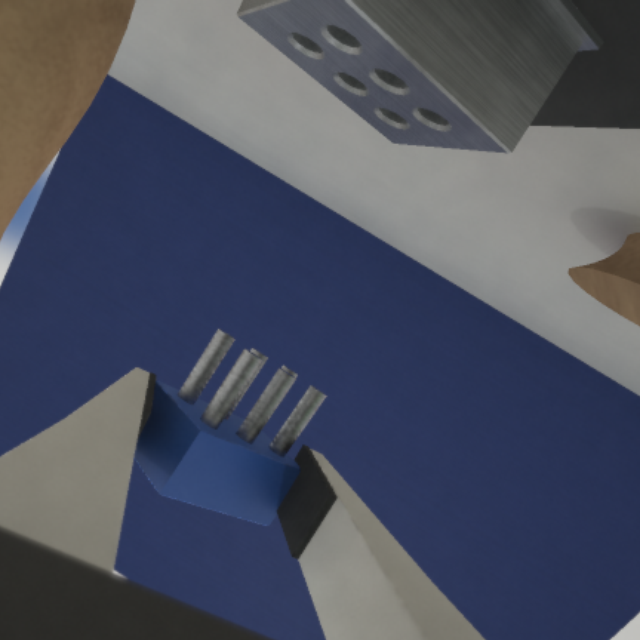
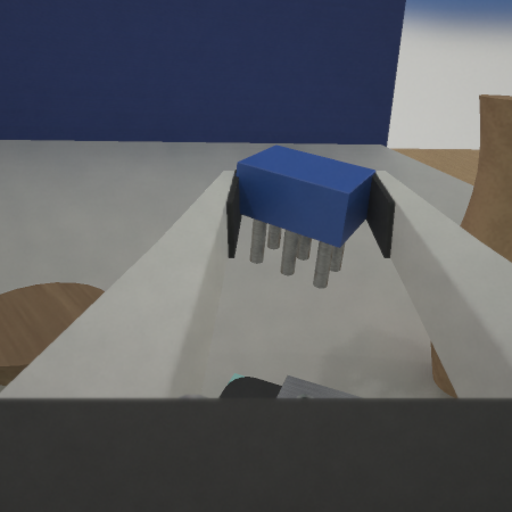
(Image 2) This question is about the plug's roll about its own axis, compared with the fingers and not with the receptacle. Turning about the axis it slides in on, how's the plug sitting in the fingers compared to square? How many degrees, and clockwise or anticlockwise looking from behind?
29 degrees clockwise
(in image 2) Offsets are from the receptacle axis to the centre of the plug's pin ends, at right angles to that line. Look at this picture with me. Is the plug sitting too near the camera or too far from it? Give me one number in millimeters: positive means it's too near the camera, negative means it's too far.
-14.1 mm
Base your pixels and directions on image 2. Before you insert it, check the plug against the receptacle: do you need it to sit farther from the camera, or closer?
Closer
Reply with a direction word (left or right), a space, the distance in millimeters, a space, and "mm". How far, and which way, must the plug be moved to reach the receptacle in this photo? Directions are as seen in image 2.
right 17.4 mm
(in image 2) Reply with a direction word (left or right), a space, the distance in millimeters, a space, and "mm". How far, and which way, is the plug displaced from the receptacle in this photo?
left 17.4 mm
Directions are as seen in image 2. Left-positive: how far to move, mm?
-17.4 mm
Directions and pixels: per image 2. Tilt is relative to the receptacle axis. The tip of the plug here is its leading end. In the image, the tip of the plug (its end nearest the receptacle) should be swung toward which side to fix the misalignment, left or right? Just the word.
right
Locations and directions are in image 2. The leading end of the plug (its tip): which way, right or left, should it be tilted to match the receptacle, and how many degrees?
Right, 4°
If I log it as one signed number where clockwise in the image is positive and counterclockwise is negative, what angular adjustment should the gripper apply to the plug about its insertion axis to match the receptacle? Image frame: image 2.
-8°
